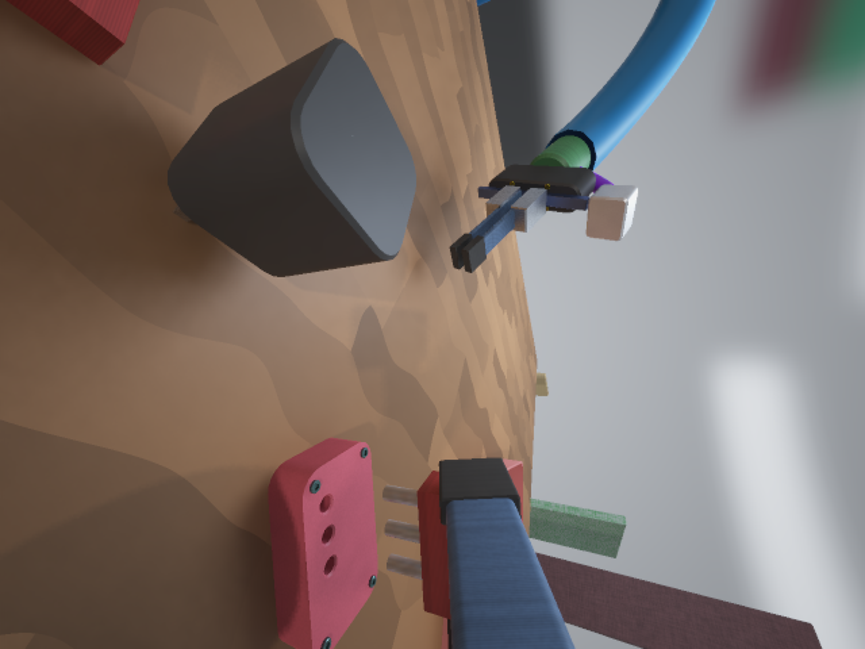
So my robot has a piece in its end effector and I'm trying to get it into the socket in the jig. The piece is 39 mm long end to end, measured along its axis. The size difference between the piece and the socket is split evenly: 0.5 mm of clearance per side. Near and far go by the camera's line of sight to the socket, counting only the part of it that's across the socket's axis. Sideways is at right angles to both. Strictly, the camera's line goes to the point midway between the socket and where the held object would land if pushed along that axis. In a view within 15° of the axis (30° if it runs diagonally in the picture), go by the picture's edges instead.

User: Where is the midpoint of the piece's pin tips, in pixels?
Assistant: (387, 527)
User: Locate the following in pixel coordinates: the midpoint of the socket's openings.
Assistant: (328, 535)
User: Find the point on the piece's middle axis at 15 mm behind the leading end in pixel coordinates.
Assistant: (428, 536)
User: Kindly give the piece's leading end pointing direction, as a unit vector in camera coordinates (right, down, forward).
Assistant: [-0.93, 0.05, 0.36]
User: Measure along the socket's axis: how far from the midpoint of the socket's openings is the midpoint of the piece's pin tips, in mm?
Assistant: 27.5 mm
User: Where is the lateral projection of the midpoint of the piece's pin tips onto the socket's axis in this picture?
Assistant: (389, 555)
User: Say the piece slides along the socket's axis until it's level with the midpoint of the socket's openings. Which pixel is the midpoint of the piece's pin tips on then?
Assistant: (326, 510)
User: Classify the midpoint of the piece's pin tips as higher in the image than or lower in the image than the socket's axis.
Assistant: Higher
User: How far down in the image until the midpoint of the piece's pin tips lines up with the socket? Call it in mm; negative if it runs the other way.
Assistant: 7.2
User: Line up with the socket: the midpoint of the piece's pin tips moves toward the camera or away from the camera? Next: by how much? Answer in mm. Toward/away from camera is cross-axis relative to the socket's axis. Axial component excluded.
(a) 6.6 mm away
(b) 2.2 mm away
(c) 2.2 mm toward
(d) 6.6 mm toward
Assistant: a
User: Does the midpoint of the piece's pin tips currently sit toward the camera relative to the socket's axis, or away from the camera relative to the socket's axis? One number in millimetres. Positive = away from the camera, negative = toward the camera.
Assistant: -6.6
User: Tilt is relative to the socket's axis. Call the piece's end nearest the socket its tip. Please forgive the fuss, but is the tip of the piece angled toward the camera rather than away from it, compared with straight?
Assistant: Yes
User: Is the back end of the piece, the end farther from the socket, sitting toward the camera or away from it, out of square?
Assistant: Away from it
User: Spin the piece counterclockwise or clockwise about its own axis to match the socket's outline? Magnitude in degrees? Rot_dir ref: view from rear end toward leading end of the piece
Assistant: 0 deg
